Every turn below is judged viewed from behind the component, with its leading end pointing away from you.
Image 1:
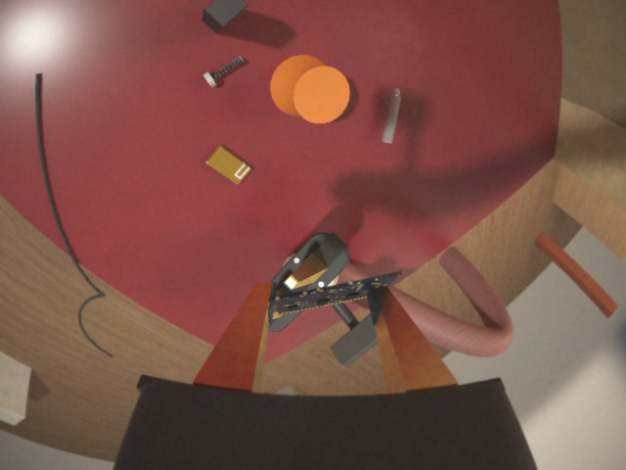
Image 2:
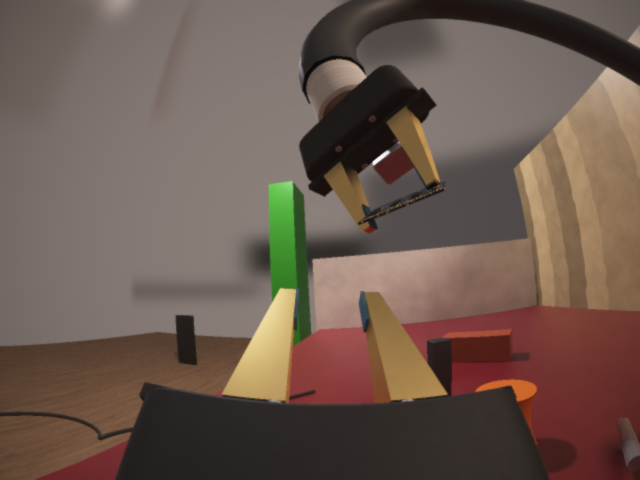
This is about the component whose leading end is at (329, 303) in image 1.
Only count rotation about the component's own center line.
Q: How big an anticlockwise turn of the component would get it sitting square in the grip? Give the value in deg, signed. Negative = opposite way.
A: -13
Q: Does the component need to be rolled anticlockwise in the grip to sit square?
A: No
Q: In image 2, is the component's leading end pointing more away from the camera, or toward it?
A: Toward
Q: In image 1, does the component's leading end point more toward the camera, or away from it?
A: Away
